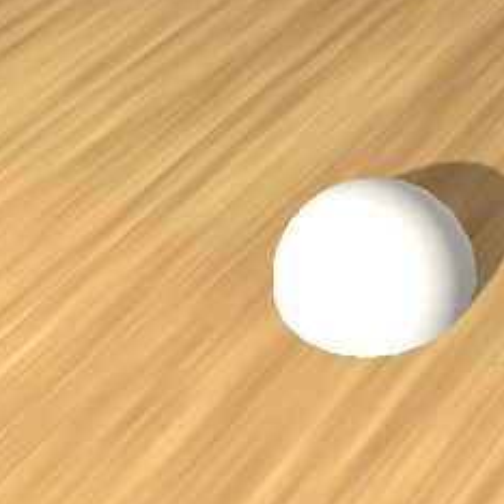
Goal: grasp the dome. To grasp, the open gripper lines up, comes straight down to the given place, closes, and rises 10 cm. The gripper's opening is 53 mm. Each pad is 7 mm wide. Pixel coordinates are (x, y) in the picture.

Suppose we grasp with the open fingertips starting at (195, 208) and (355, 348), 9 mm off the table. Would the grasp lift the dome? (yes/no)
no
